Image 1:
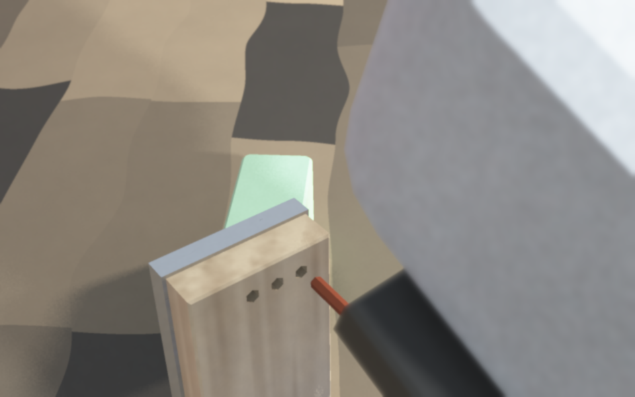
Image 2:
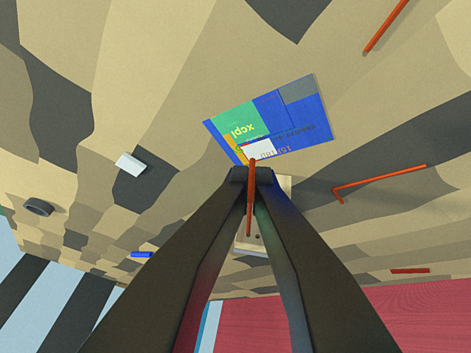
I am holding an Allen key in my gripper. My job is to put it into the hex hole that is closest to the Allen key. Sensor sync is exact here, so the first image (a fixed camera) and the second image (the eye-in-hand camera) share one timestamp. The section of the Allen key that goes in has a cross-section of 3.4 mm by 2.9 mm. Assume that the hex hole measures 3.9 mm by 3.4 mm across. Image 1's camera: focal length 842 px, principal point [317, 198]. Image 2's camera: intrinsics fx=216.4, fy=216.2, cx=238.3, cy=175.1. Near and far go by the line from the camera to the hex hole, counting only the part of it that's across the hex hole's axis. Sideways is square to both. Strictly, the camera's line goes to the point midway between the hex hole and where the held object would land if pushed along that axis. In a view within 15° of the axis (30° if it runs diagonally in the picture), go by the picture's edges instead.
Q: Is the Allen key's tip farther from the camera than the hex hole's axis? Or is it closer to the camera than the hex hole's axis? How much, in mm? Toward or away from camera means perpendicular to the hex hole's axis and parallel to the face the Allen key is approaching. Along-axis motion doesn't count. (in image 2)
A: Closer, 1.1 mm

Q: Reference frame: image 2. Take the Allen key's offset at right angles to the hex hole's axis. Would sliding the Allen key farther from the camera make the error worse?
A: No

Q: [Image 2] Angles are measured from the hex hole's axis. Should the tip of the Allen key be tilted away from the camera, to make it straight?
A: Yes
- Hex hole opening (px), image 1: [301, 271]
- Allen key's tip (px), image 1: [315, 281]
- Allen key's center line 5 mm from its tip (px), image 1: [327, 293]
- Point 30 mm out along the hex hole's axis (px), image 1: [381, 343]
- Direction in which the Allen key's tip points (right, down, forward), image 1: [-0.60, -0.52, 0.61]
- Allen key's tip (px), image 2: [248, 232]
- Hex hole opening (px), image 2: [248, 234]
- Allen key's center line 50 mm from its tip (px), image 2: [250, 187]
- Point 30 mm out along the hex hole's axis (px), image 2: [249, 213]
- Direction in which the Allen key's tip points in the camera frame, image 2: [0.00, 0.70, 0.72]
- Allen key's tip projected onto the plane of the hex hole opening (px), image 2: [248, 236]
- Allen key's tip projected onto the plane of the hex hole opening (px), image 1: [301, 268]
